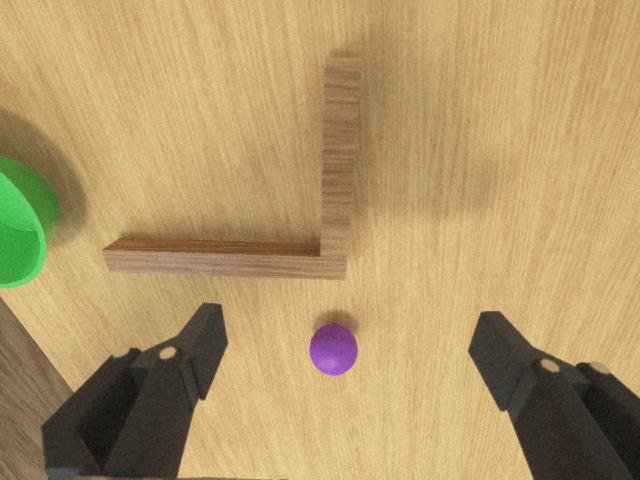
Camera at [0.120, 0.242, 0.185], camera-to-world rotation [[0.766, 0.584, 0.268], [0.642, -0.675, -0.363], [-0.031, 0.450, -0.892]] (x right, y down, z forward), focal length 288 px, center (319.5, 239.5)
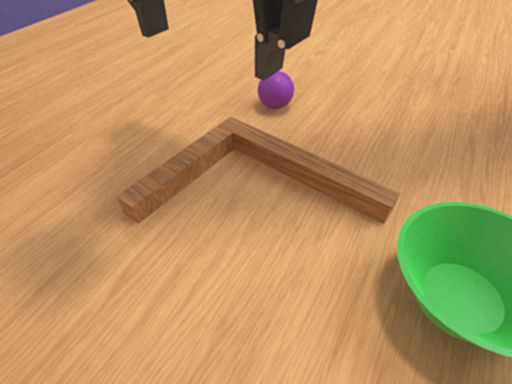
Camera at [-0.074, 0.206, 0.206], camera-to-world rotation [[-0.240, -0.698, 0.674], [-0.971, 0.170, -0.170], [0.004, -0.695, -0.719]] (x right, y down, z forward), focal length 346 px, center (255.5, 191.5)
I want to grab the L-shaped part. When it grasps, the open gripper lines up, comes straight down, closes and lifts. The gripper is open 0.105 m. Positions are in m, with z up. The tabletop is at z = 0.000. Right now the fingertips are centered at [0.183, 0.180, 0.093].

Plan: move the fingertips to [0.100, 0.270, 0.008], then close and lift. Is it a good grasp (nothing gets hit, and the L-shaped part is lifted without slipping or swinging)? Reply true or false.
false
